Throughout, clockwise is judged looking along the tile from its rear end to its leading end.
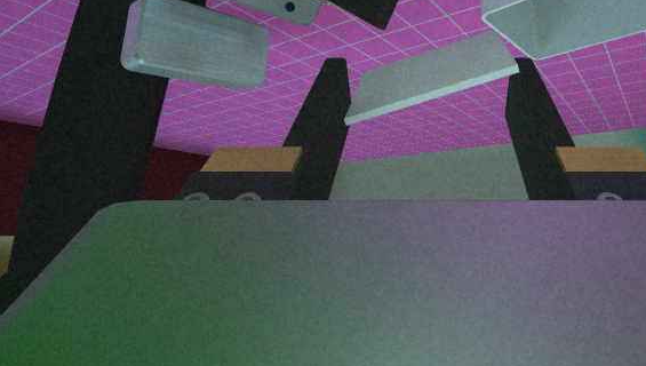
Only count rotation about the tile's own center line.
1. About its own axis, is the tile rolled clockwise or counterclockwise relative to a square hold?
Counterclockwise

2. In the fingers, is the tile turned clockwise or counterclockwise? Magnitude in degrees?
Counterclockwise, 19°
